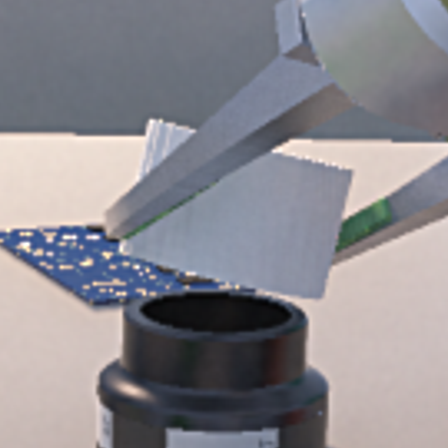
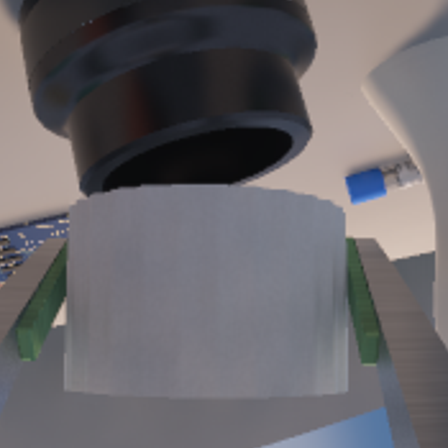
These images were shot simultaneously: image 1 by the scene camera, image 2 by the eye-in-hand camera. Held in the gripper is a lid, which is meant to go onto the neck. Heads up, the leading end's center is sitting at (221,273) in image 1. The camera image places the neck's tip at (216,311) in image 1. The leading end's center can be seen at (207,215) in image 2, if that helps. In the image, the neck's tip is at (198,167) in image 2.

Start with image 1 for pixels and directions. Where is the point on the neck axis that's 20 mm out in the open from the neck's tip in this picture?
(218,224)

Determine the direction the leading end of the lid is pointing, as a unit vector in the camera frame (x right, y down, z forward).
[-0.24, 0.96, 0.11]

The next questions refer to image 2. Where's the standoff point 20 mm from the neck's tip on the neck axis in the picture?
(227,278)

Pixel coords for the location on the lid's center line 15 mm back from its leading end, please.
(206,304)

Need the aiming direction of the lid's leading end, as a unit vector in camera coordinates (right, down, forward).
[0.00, -0.98, 0.19]

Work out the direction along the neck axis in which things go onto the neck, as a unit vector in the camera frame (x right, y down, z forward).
[-0.26, -0.94, 0.21]

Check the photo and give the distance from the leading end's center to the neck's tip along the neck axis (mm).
8.9

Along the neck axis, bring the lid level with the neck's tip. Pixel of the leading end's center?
(194,167)

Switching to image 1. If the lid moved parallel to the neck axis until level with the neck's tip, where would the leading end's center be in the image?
(220,312)

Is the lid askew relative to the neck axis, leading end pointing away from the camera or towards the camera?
towards

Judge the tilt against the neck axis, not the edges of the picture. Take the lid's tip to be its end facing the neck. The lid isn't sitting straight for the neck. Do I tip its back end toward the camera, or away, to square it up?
Toward

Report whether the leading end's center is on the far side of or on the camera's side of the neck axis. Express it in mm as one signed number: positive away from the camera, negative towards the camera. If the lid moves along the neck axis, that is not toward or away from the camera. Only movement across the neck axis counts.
-0.4

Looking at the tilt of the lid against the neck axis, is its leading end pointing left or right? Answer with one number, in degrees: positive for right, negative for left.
-11

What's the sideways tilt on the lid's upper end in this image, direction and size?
Right, 11°
